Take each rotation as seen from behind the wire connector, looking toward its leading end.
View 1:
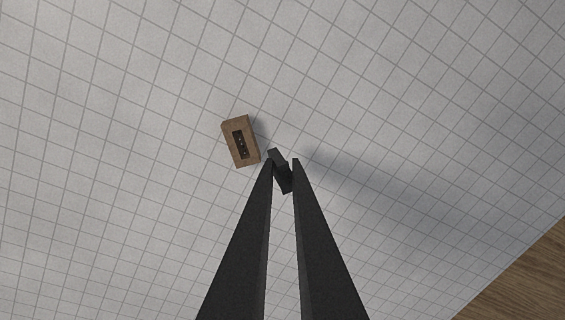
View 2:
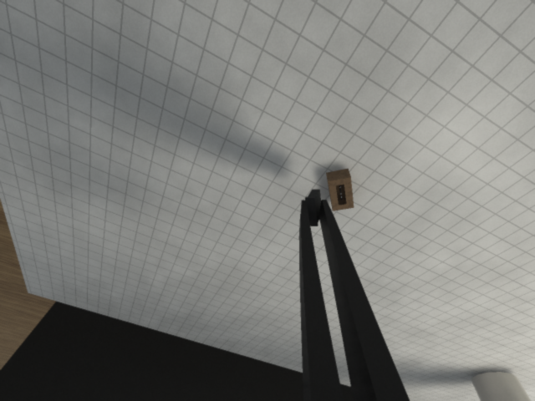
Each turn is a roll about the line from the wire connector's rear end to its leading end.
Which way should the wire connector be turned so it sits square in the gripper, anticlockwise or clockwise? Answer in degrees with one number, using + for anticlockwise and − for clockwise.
-9.3
